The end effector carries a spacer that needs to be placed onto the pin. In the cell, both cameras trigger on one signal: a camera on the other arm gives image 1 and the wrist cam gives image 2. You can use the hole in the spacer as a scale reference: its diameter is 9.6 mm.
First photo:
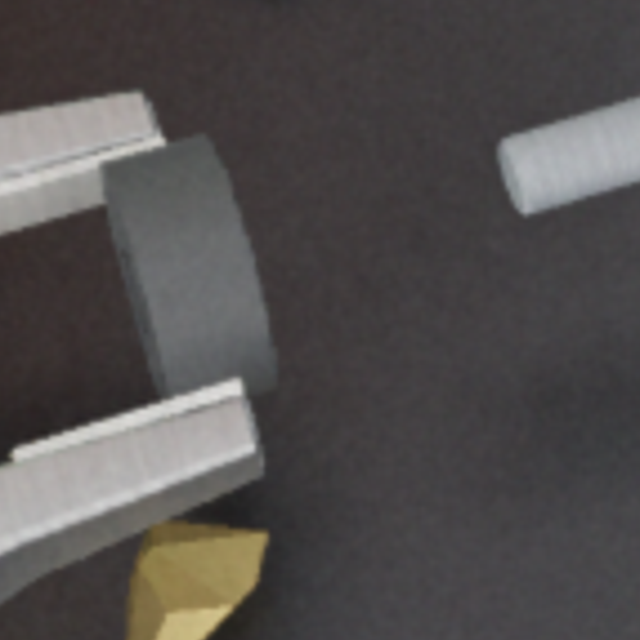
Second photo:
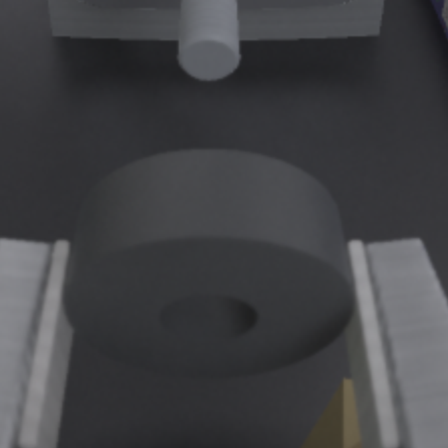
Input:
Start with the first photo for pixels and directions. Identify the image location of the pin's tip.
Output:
(510,178)
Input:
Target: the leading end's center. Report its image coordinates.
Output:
(239,260)
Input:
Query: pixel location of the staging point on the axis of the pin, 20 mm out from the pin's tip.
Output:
(338,231)
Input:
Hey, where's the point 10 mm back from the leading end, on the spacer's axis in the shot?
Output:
(149,286)
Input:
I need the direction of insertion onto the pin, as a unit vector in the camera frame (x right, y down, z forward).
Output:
[0.94, -0.28, 0.18]
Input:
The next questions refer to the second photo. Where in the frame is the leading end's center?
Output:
(209,234)
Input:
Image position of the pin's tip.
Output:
(208,60)
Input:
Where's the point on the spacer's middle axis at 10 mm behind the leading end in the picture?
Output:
(208,306)
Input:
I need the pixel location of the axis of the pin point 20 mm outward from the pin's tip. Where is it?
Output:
(208,163)
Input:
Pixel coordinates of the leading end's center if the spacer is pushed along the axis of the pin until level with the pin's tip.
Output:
(209,59)
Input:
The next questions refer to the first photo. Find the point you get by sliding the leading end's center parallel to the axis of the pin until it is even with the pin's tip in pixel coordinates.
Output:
(510,177)
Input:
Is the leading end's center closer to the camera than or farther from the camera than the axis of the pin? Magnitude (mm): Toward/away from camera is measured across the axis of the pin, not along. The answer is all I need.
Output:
0 mm
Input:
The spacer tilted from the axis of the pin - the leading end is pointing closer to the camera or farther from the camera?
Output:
farther
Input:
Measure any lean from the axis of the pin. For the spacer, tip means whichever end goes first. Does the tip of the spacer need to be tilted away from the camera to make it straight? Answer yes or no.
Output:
no
